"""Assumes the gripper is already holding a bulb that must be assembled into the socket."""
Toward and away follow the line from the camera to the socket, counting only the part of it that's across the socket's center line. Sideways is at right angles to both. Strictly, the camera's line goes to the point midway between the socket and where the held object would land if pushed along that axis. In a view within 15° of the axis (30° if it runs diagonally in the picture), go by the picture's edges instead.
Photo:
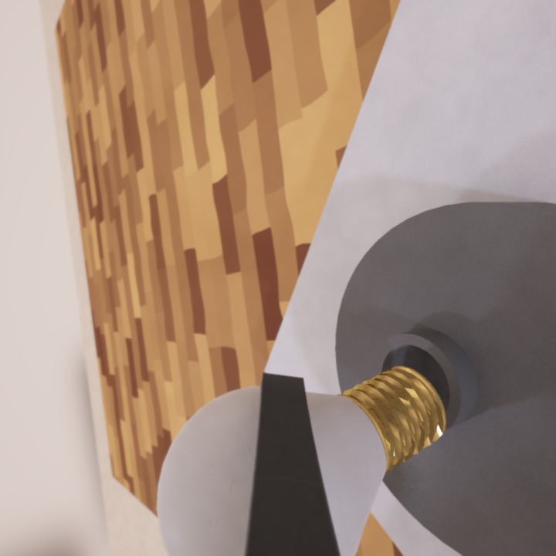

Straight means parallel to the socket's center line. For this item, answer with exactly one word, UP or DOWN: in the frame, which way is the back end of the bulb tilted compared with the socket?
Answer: DOWN

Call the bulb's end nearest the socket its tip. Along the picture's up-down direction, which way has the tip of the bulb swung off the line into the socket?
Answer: Upward

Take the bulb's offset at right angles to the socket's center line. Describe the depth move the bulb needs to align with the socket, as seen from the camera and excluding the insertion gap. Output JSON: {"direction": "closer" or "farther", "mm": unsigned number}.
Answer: {"direction": "farther", "mm": 3}

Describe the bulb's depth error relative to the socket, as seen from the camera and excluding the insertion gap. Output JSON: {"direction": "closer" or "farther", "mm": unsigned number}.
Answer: {"direction": "closer", "mm": 3}

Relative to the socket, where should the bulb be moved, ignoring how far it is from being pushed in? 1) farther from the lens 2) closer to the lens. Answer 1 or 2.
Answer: 1

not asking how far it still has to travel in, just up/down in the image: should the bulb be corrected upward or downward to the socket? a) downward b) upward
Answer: b

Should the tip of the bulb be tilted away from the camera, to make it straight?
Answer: Yes

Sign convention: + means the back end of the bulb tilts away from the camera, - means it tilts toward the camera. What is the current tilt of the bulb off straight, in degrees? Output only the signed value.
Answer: +12
